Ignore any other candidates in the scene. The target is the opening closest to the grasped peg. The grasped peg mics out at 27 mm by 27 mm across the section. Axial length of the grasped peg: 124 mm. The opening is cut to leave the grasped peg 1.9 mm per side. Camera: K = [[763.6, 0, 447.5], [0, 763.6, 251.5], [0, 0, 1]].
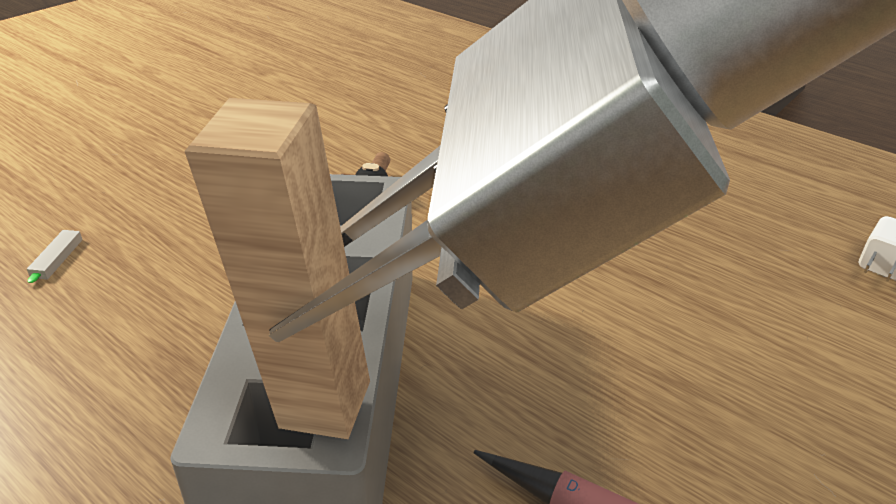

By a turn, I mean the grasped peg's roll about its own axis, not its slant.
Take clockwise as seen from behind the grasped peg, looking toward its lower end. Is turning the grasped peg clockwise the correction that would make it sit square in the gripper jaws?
no

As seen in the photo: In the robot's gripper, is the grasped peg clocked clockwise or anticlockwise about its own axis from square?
clockwise

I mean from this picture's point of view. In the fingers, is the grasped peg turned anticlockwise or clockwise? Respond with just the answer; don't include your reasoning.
clockwise

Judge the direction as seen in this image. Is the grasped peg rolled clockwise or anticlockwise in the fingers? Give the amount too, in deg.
clockwise, 8°
